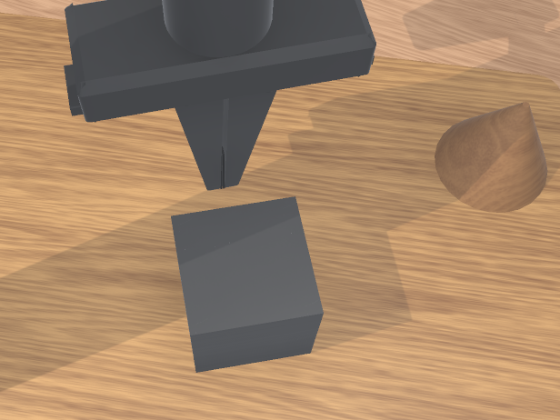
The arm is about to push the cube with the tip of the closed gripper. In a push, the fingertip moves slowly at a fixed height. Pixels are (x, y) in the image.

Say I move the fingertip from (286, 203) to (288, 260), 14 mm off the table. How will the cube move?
It slides, and turns clockwise by about 10° (seen from above).
